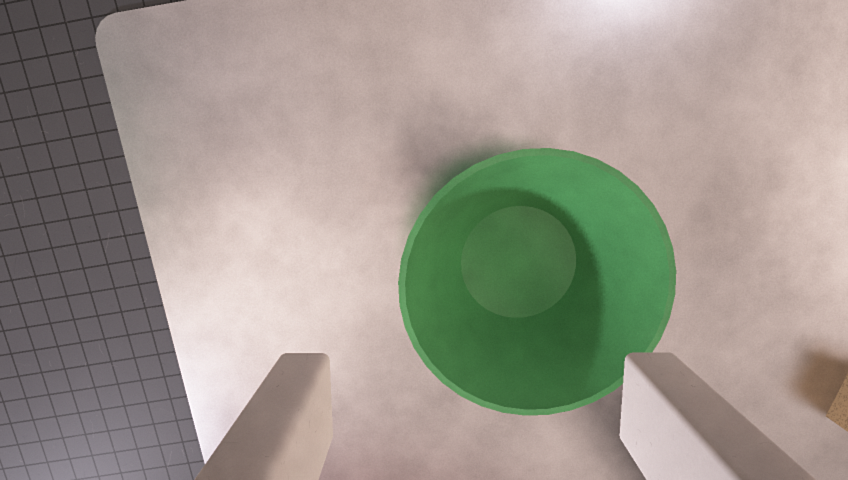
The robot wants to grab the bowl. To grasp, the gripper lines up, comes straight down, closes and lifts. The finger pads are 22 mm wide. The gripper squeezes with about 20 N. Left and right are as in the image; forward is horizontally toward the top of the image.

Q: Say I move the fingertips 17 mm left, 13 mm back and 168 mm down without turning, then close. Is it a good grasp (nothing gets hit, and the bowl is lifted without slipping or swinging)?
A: No.

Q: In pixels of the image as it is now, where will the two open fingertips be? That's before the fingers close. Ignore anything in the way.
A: [359, 271] and [479, 270]

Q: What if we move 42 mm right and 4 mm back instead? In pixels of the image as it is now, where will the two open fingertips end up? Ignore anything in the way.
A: [512, 411] and [801, 411]

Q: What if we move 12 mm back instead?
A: [334, 441] and [616, 441]

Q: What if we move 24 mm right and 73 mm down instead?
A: [434, 300] and [614, 299]

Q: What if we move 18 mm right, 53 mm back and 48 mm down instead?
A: [417, 471] and [613, 472]
